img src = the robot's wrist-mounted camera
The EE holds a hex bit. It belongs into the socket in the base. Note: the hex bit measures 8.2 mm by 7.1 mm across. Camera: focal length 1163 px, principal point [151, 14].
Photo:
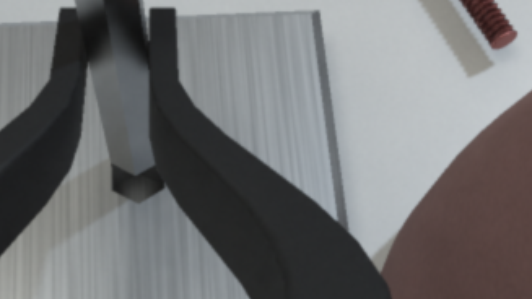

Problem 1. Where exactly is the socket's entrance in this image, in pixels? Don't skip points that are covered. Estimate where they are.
[137, 175]

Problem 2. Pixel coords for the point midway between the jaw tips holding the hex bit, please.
[118, 27]

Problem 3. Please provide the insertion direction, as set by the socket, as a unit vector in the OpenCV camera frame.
[0.02, 0.51, 0.86]

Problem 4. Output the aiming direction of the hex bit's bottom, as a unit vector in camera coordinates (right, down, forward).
[0.06, 0.51, 0.86]

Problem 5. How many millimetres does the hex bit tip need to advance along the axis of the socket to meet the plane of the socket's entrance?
6 mm

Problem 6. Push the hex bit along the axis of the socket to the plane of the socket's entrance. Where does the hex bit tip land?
[136, 165]

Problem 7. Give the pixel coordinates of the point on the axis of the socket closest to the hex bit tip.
[136, 160]

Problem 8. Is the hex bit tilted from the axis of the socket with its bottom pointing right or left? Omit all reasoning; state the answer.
Right

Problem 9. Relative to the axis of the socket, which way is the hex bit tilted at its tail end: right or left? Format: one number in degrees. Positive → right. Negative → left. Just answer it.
-3

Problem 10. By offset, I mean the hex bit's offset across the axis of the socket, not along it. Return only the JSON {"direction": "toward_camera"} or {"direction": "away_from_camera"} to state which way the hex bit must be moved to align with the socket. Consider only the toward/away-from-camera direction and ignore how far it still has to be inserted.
{"direction": "toward_camera"}

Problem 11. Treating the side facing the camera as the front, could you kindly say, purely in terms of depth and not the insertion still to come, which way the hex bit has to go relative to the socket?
Toward the front

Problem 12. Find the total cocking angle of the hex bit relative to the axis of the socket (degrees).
3 degrees

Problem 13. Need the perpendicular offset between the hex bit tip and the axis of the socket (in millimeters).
2 mm
